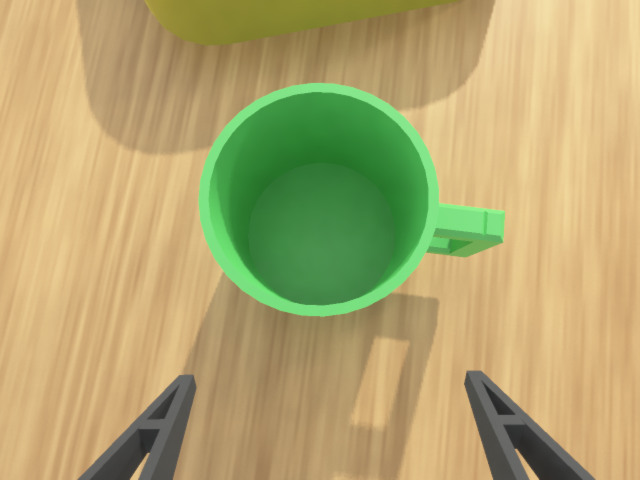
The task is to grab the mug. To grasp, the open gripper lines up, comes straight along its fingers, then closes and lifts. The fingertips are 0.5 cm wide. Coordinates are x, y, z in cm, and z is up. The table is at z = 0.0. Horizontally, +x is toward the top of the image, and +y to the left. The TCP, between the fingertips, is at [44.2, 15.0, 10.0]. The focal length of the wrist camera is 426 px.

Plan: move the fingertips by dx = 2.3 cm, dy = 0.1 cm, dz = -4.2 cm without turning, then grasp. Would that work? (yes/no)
no
